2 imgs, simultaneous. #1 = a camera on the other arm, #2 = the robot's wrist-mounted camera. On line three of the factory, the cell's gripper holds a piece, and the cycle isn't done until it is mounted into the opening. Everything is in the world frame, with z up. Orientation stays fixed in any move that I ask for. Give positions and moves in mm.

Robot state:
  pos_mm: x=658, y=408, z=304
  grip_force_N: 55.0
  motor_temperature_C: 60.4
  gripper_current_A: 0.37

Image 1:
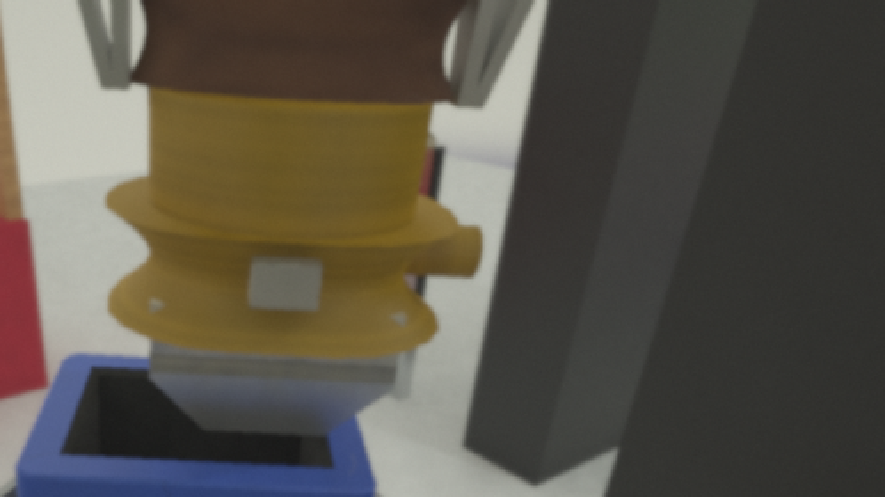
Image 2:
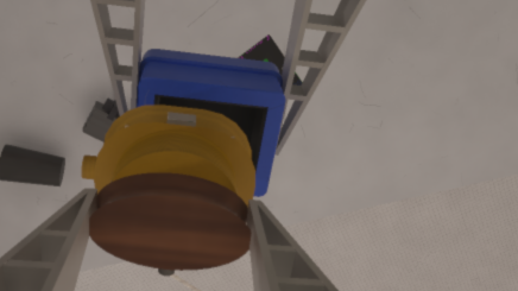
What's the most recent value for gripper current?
0.37 A
